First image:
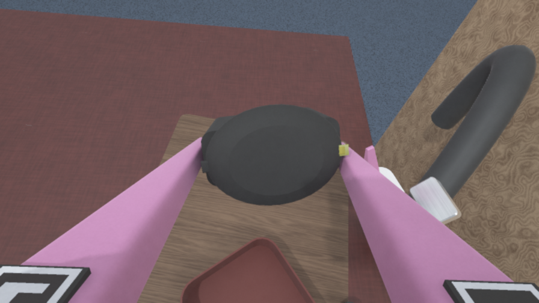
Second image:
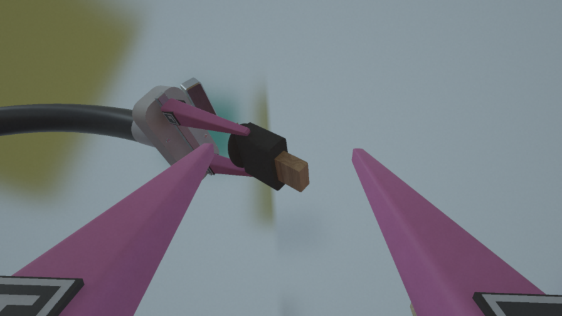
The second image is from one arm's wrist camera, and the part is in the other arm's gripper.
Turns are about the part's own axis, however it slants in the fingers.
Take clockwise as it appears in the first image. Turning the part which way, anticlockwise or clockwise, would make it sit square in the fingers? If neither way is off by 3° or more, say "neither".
clockwise
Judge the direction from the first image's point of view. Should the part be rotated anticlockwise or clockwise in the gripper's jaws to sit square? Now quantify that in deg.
7.9° clockwise
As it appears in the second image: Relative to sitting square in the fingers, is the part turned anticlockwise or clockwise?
clockwise
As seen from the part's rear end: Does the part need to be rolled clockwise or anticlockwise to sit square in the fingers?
clockwise
